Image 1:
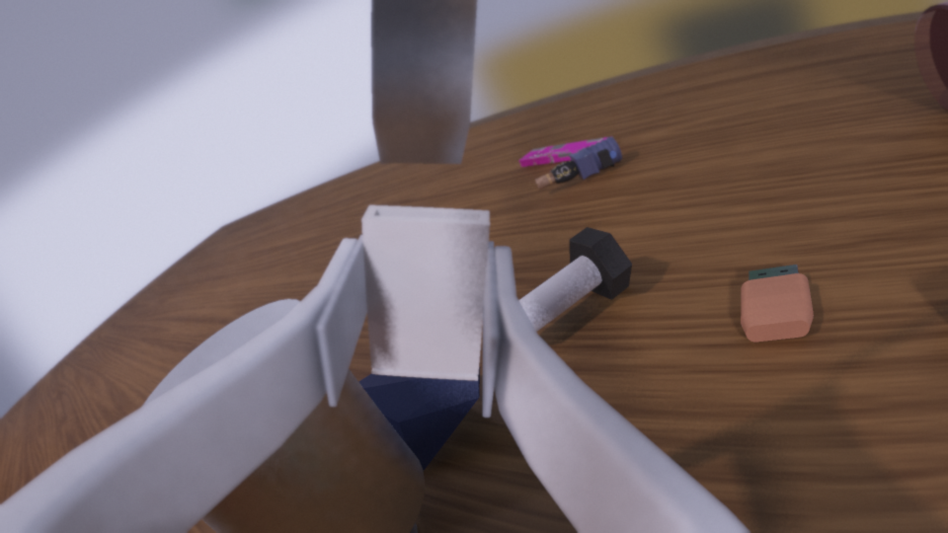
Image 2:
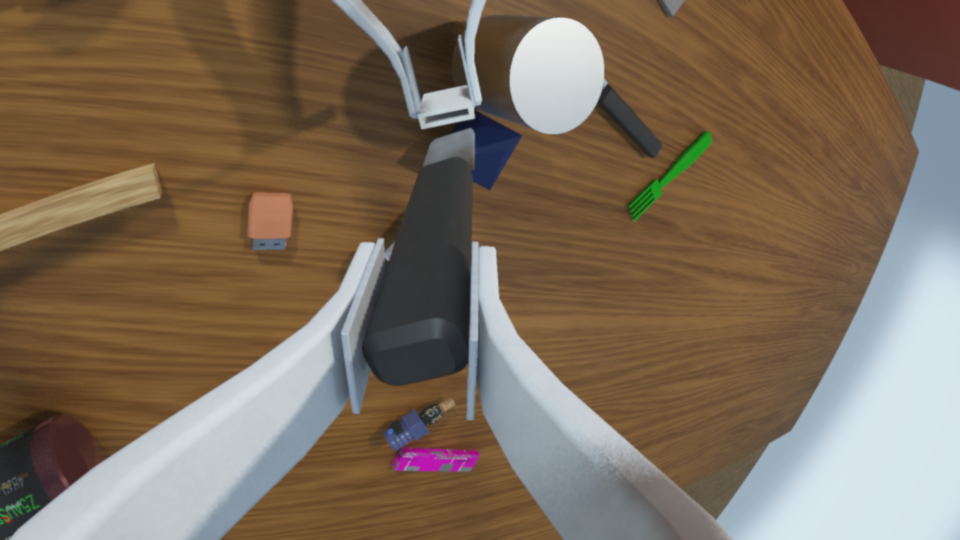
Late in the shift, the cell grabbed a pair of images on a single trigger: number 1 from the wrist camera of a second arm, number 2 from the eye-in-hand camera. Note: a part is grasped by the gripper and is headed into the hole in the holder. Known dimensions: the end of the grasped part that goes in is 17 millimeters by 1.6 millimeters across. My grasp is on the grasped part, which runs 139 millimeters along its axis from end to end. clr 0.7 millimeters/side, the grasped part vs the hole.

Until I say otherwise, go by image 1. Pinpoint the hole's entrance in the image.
[427, 214]
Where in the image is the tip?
[420, 162]
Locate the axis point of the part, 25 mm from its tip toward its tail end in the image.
[423, 24]
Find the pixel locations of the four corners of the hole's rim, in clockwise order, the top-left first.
[376, 209], [479, 213], [479, 220], [373, 215]
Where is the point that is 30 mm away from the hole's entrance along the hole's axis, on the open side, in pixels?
[431, 40]
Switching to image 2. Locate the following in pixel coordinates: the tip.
[453, 134]
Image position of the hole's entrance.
[446, 116]
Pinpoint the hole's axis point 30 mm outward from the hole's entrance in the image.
[443, 140]
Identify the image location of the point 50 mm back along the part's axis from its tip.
[446, 172]
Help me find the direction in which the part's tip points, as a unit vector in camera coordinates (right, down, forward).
[0.00, -0.49, 0.87]
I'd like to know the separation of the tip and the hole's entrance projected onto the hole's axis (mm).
7.7 mm
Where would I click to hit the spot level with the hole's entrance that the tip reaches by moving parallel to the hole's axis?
[453, 128]
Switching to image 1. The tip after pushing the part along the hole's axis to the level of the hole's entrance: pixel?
[420, 202]
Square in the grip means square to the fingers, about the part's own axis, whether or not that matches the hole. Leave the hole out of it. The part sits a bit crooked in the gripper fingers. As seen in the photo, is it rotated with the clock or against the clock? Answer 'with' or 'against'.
against
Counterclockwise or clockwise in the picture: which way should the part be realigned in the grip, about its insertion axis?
clockwise
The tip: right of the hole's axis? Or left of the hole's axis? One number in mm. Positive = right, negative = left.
-1.3
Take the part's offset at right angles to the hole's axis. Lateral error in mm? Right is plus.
-1.3 mm
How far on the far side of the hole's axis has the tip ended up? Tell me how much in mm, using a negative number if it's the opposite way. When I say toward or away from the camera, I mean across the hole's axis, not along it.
5.9
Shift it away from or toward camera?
Toward
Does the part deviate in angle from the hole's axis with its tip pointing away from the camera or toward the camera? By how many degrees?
away, 5°
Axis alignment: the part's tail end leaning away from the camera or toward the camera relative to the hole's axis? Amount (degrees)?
toward, 5°
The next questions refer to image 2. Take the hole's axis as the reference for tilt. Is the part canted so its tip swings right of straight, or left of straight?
Right
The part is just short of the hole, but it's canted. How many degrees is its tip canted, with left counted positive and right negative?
-2°
